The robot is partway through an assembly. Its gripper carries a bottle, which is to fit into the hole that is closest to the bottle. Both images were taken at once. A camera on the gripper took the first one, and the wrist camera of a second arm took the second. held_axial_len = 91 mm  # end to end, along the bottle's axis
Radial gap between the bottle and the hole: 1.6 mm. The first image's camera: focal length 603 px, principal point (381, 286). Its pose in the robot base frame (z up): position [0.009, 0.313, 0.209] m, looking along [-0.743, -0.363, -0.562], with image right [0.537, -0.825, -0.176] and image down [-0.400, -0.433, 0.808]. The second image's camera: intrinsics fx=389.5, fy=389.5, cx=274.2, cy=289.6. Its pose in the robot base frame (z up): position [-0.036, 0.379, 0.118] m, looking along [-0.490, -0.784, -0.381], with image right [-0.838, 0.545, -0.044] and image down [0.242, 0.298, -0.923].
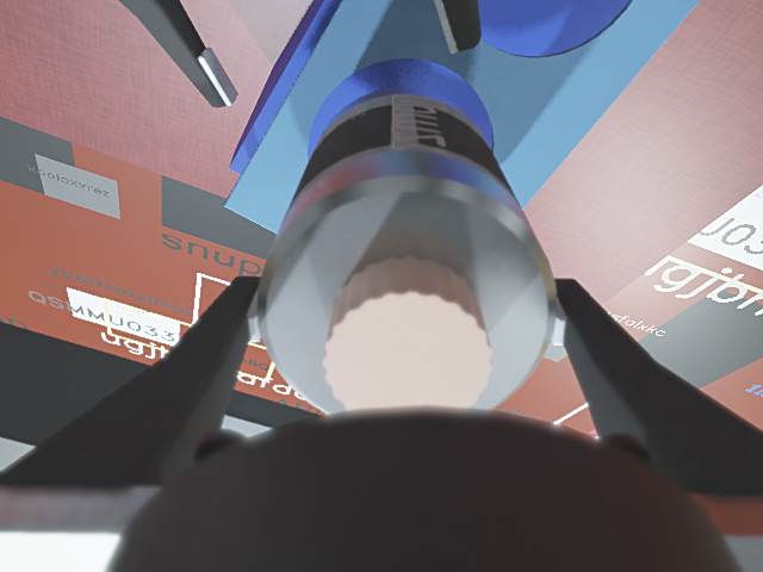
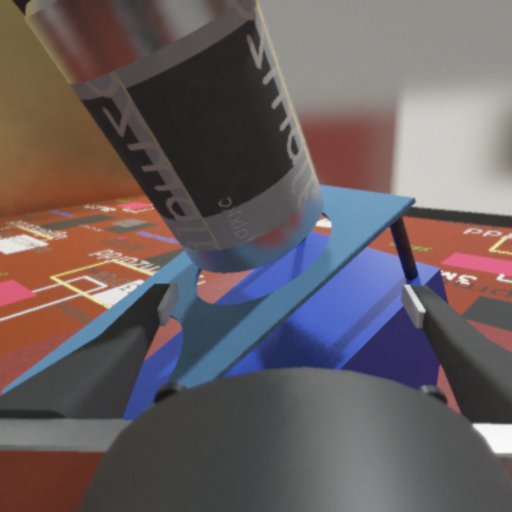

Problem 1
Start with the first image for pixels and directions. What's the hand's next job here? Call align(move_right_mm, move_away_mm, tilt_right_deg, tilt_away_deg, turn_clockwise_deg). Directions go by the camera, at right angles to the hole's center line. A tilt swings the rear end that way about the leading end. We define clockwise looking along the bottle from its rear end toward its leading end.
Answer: align(2.2, -3.4, 4, 6, 0)
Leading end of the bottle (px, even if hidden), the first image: (401, 179)
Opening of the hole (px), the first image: (401, 155)
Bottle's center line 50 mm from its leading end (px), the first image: (403, 253)
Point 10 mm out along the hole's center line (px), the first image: (405, 168)
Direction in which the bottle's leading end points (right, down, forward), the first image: [0.02, -0.47, 0.88]
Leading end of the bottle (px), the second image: (255, 224)
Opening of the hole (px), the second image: (259, 250)
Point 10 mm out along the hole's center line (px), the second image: (247, 229)
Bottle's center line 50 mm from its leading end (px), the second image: (186, 85)
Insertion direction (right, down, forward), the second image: [0.42, 0.72, 0.56]
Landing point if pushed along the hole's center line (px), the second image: (265, 243)
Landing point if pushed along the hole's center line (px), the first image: (397, 168)
